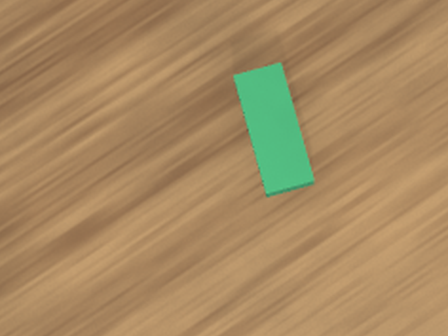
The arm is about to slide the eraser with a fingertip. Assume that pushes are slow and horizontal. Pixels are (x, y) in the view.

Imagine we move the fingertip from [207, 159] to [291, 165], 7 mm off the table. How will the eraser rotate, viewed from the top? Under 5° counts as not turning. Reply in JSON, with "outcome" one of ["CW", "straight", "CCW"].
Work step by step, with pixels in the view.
In the view, it goes mostly right.
The center of mass is at [273, 130].
The push's line passes below the center of mass.
Pushing right, below the center of mass, turns it counterclockwise.
Answer: {"outcome": "CCW"}
